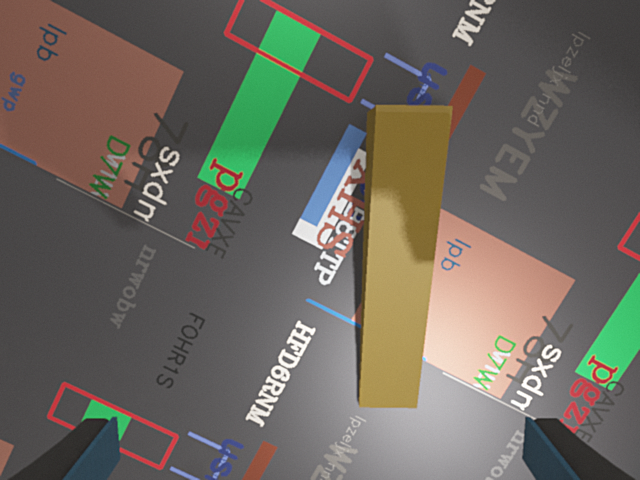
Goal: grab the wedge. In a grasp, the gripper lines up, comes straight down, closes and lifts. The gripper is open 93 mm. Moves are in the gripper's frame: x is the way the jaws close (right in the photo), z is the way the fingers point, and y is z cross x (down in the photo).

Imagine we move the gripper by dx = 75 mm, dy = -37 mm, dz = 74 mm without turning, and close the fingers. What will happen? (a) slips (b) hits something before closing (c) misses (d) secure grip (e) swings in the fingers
b

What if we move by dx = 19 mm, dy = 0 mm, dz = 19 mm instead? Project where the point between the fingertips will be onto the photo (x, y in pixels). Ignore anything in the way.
[391, 397]

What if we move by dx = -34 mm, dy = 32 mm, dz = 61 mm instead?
[228, 421]
